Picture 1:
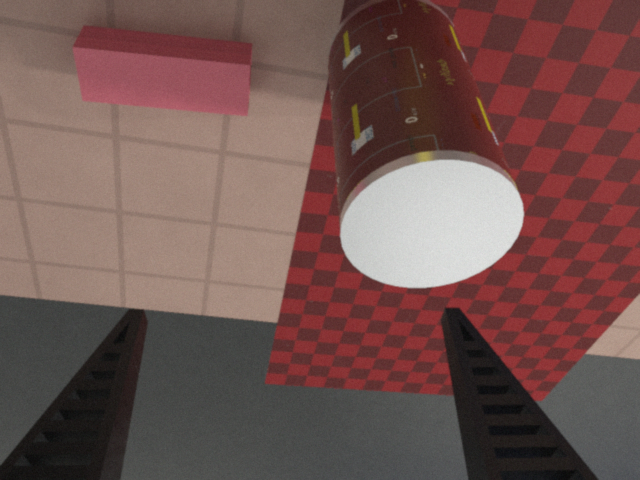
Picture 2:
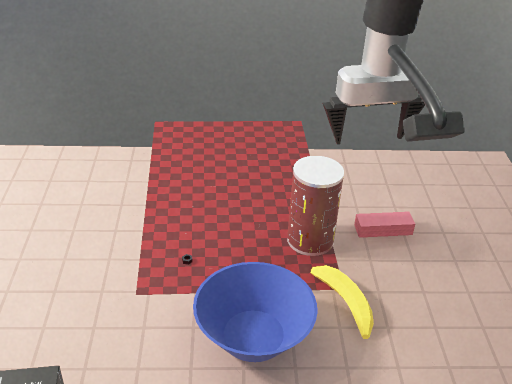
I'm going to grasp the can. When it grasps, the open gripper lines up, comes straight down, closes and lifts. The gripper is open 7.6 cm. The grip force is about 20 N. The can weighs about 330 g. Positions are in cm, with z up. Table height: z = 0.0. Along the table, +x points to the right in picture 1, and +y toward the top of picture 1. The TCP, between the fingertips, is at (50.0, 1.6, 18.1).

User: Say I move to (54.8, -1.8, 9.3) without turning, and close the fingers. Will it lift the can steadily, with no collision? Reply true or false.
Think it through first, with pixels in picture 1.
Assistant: Open fingertips: (325, 182) and (513, 183)
Their height above the table: 9.3 cm
Way in: clear.
The fingers overlap it by 2.9 cm from their tips.
Width at the pads: 6.5 cm
Once gripped, the pads press on it head-on.
Weight: about 330 g
Center of mass: (408, 130), 0.2 cm horizontally from the middle of where it's gripped
The pads can hold that.
Answer: true
